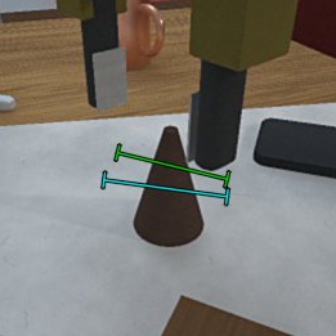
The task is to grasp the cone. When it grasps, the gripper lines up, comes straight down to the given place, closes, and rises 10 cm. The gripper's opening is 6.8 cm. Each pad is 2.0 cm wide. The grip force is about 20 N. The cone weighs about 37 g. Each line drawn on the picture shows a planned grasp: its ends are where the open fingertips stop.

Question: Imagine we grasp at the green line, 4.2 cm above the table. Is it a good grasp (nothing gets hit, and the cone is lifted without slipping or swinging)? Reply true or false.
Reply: true
